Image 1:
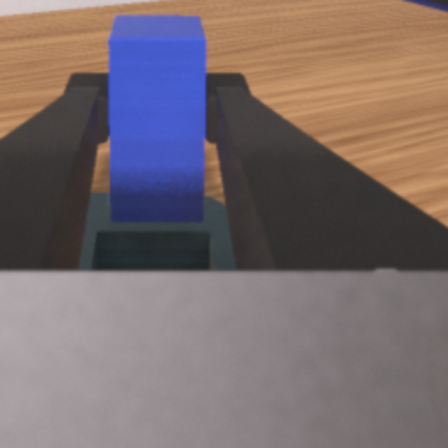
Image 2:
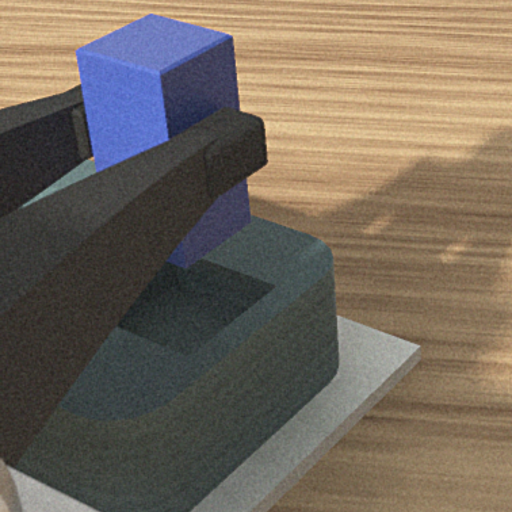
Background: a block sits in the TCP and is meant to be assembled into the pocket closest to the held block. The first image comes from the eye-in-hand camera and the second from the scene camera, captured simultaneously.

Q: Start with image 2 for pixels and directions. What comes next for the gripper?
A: It's lined up and straight, so slide it straight in.

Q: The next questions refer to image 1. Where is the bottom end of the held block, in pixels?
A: (157, 199)

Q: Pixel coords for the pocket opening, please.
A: (153, 265)

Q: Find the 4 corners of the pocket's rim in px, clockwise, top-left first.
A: (97, 231), (209, 231), (220, 306), (85, 306)

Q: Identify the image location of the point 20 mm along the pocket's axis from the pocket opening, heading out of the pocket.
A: (153, 177)

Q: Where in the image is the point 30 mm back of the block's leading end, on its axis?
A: (157, 62)

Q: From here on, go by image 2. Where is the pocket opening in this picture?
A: (180, 298)

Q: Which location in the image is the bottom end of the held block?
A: (180, 233)

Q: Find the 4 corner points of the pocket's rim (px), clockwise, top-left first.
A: (81, 312), (173, 248), (277, 286), (188, 356)

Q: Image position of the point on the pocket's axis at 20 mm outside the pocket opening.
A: (167, 208)

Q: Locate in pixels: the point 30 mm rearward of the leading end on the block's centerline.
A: (160, 83)

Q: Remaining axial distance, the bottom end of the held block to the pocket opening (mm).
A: 14 mm

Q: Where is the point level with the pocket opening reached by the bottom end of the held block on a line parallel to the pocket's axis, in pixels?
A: (189, 296)

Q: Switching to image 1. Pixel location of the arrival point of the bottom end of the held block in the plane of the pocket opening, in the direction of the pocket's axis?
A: (157, 261)

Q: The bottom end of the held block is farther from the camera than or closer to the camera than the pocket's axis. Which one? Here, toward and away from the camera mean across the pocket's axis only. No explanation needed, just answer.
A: farther

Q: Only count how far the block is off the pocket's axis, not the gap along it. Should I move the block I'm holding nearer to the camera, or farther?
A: I should move it nearer.
